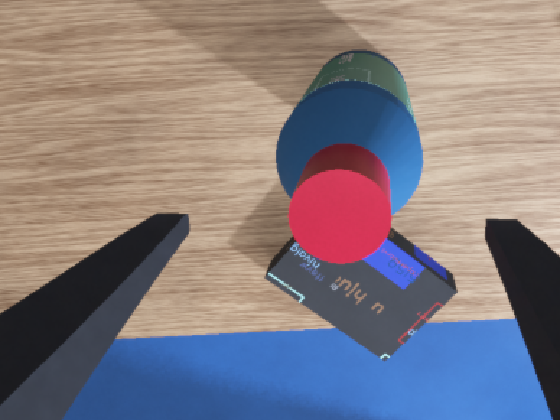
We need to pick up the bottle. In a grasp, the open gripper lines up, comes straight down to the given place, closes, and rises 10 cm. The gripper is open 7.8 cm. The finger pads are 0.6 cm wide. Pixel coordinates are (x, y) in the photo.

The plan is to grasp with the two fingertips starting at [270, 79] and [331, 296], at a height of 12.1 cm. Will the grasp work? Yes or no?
No
